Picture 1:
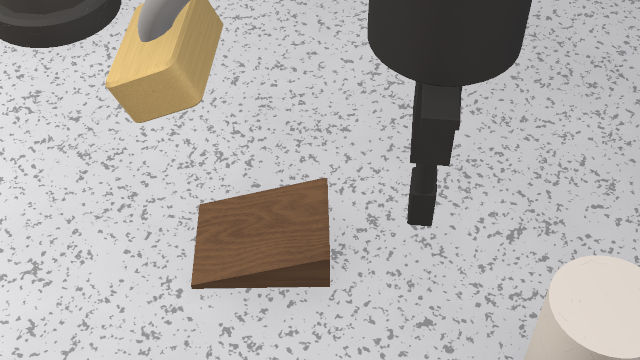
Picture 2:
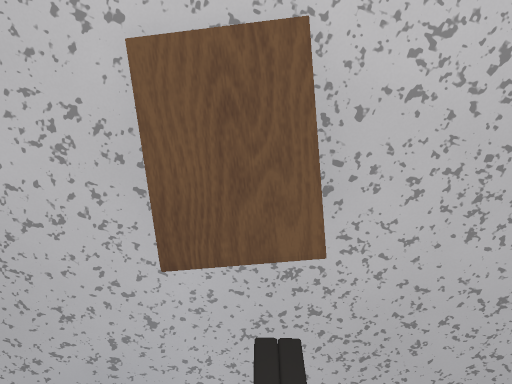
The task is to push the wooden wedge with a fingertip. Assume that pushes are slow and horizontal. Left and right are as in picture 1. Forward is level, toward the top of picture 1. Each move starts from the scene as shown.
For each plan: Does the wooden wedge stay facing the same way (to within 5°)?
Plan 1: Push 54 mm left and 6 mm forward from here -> No.
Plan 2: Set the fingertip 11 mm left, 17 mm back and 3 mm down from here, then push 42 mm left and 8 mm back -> No.
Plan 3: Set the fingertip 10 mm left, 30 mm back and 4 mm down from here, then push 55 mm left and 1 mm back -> No.
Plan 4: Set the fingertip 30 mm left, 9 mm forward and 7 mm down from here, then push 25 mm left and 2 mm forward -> No.
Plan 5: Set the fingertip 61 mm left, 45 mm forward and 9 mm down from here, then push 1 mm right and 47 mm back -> No.
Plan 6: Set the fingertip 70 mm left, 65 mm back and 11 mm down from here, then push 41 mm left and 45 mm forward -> No.
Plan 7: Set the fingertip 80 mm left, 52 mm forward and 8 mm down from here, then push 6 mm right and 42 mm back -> Yes.
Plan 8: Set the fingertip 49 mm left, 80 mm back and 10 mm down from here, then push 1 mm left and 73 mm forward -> No.
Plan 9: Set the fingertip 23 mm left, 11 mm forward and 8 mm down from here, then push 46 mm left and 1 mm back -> No.
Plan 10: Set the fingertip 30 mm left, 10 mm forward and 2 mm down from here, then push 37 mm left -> No.
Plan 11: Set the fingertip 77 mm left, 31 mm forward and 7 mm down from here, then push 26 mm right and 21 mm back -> No.
